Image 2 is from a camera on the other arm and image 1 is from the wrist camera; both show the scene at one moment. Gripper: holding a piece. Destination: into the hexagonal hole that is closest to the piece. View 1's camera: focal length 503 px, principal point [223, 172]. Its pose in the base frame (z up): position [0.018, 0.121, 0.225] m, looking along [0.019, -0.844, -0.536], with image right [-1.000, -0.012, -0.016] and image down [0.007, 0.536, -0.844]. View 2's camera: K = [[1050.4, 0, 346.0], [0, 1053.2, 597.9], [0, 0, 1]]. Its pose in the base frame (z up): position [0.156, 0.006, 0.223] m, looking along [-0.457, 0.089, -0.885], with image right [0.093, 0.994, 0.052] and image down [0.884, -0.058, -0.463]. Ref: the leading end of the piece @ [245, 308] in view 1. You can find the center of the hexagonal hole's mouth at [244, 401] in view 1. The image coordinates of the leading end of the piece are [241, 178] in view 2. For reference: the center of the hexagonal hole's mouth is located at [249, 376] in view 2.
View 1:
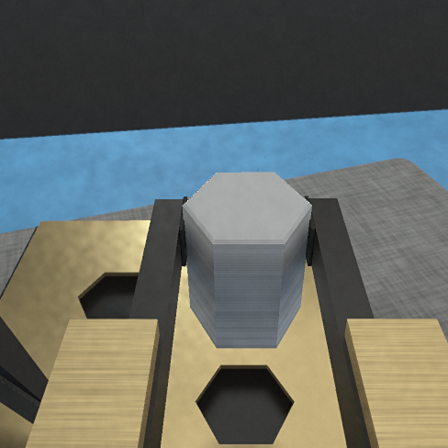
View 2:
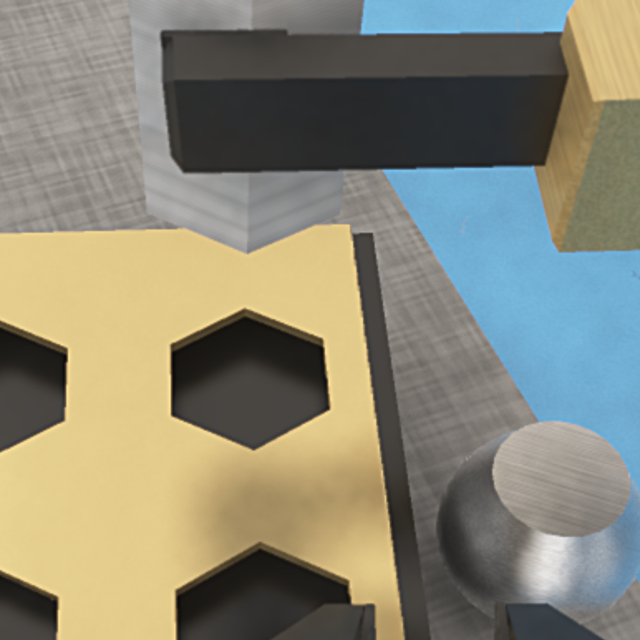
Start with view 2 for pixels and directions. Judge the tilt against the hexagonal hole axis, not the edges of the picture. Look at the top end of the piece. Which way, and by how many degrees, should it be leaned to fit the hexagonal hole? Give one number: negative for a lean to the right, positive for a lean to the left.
+3°
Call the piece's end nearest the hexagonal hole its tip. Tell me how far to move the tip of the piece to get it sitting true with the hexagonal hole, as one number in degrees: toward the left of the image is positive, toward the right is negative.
-3°
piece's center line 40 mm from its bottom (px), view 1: [246, 212]
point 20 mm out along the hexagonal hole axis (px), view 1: [245, 367]
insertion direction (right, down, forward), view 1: [0.02, 0.84, 0.54]
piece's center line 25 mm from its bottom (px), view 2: [243, 35]
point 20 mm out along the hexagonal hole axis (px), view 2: [246, 307]
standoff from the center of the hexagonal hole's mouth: 50.1 mm
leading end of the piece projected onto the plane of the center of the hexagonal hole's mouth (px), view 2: [250, 377]
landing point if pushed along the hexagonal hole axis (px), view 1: [244, 402]
